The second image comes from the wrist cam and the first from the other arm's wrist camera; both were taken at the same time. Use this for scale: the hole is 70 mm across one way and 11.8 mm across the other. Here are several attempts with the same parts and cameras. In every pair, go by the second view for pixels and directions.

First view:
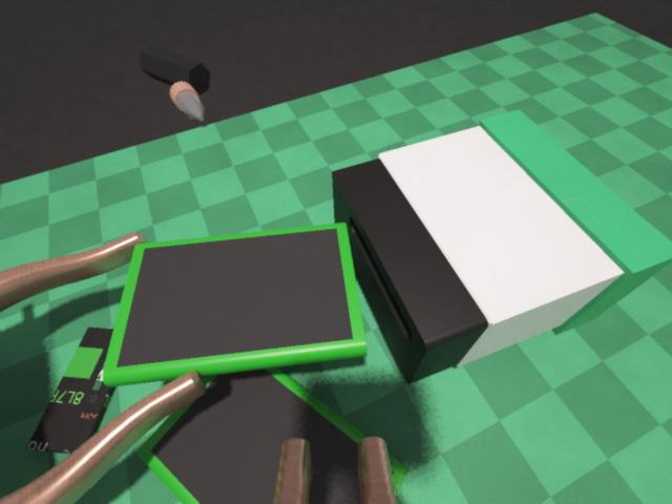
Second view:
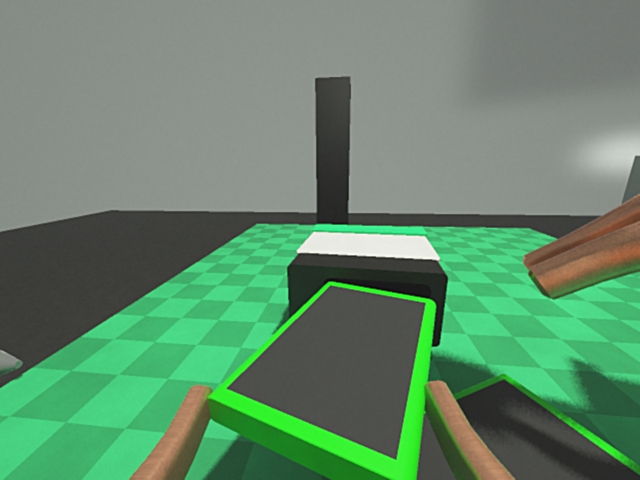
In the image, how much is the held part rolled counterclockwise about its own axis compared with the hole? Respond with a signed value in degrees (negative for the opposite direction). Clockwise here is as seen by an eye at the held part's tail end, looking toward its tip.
0
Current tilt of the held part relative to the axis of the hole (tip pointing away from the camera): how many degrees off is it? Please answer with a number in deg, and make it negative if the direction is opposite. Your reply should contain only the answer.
1
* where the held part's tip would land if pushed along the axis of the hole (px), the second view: [376, 289]
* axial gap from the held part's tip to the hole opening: 11.4 mm

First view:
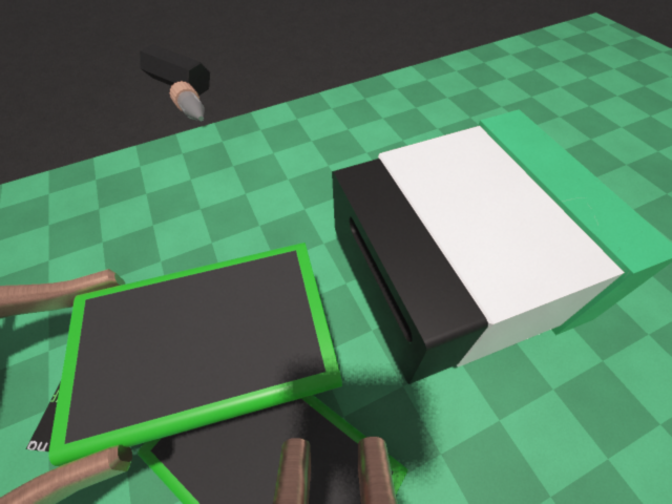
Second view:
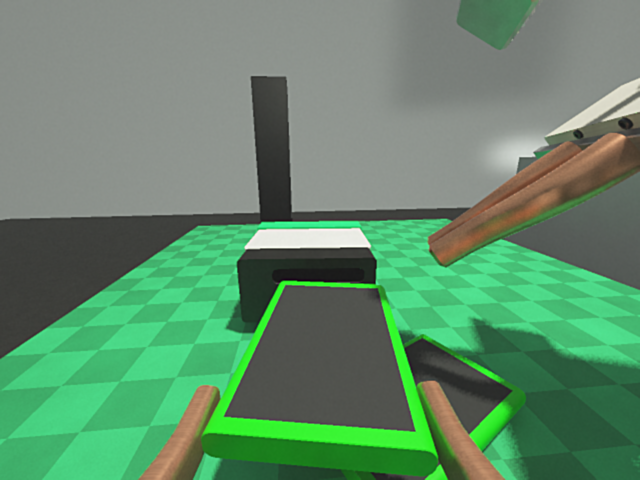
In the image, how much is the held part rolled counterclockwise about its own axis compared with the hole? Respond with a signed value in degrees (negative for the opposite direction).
-1
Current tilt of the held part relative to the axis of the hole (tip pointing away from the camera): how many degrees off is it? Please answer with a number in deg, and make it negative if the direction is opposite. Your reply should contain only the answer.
0
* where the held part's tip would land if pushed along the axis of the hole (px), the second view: [329, 272]
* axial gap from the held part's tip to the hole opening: 30.1 mm

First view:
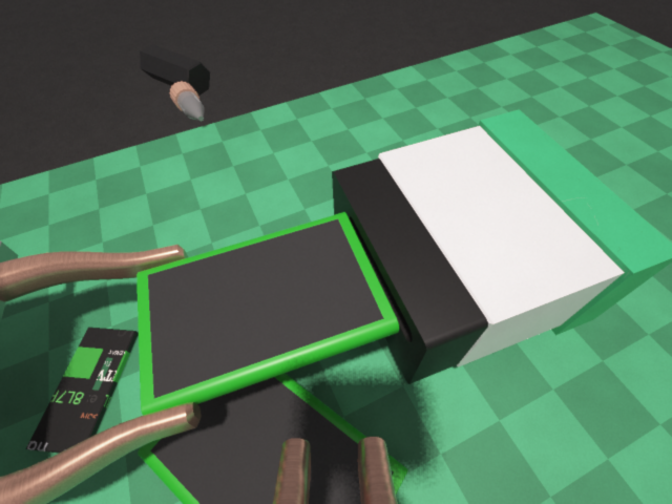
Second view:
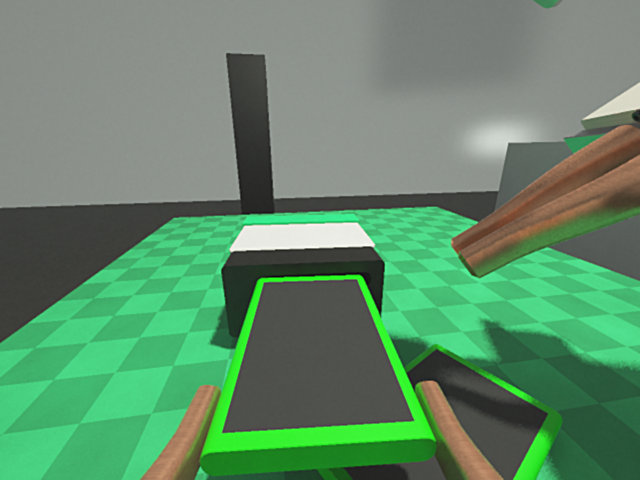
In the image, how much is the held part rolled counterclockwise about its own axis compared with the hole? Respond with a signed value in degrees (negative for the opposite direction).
0
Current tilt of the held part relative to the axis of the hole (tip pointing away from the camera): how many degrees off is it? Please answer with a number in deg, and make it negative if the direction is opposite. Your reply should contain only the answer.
-1
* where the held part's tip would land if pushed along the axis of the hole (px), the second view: [310, 282]
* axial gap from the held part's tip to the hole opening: 2.1 mm

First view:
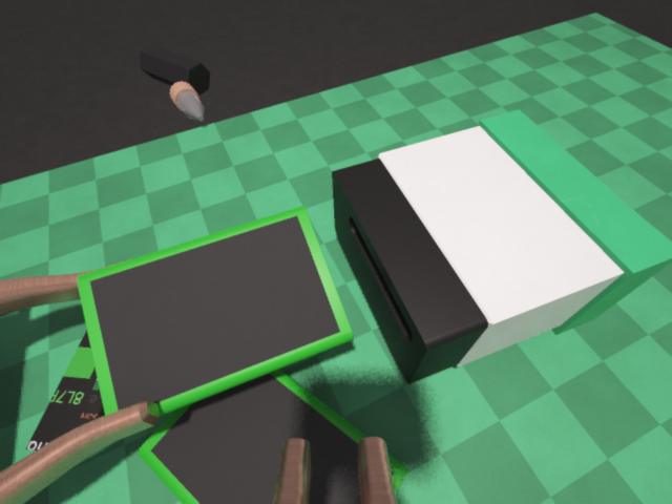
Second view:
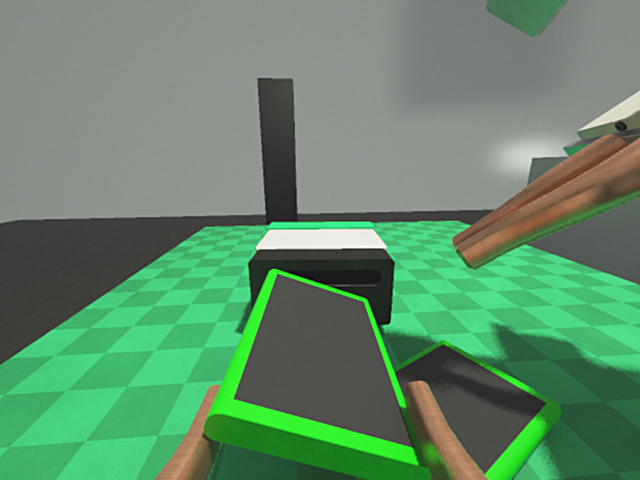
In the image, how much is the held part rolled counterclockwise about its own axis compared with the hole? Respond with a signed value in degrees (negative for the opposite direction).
-20
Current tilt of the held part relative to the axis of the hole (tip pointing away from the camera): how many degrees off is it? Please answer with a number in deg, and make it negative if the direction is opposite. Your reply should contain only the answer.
0
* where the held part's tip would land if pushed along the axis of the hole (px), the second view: [318, 278]
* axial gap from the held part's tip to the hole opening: 21.0 mm

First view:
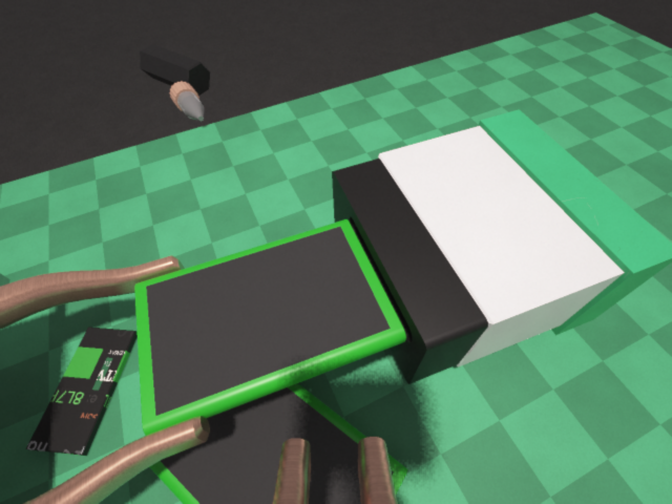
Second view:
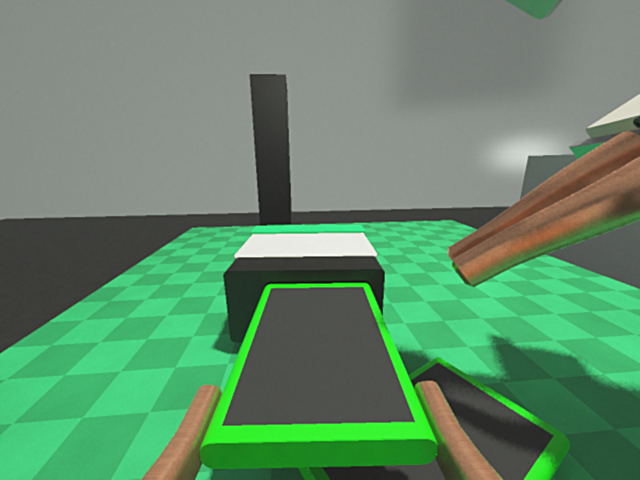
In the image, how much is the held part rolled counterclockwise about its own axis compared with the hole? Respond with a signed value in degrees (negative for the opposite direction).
0
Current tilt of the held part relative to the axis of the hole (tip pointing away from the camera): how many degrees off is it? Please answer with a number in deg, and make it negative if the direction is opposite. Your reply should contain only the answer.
0
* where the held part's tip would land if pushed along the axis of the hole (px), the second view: [317, 289]
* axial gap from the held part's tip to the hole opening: 2.1 mm
